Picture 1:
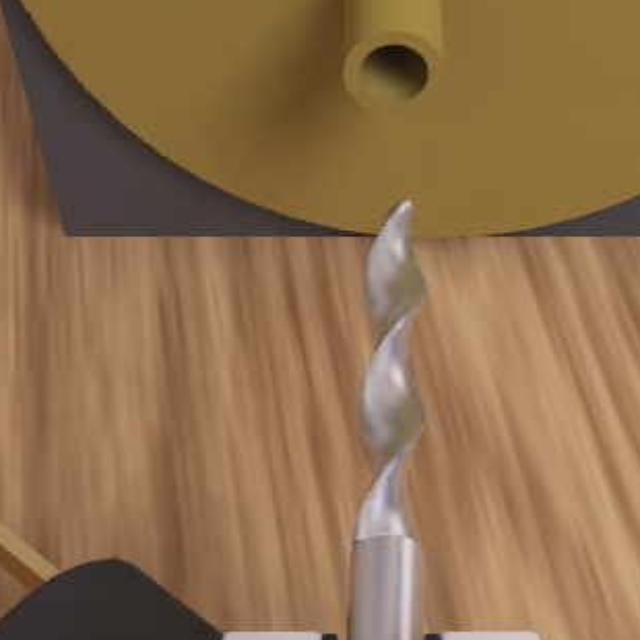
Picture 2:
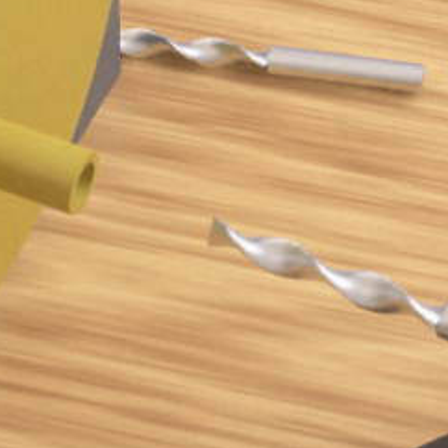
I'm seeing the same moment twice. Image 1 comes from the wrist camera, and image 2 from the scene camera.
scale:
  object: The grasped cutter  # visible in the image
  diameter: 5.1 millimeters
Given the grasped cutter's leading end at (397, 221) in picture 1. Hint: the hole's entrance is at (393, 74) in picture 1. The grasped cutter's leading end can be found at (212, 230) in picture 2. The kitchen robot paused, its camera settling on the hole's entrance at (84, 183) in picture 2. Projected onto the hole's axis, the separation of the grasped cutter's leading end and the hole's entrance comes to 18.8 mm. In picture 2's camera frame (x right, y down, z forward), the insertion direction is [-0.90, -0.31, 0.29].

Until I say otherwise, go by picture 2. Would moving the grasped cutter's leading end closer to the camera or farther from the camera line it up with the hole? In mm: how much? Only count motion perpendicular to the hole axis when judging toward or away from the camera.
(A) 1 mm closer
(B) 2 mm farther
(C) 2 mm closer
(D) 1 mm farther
A
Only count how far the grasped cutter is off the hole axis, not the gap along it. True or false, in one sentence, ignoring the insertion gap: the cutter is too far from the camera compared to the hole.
True, it is too far from the camera.
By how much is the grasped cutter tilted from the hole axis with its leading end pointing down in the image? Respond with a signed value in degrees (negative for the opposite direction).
-1.4
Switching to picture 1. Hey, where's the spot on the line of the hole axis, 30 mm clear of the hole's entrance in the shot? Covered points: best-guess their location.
(396, 315)
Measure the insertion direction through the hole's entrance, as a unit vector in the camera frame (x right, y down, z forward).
[0.00, -0.81, 0.59]
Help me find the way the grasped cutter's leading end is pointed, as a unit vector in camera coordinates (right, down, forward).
[0.03, -0.81, 0.58]
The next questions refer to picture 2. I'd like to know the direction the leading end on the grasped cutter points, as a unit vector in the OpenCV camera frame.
[-0.89, -0.33, 0.31]
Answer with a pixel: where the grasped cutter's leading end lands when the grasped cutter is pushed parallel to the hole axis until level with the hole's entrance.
(84, 185)
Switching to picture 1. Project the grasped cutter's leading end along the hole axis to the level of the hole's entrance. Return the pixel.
(395, 80)
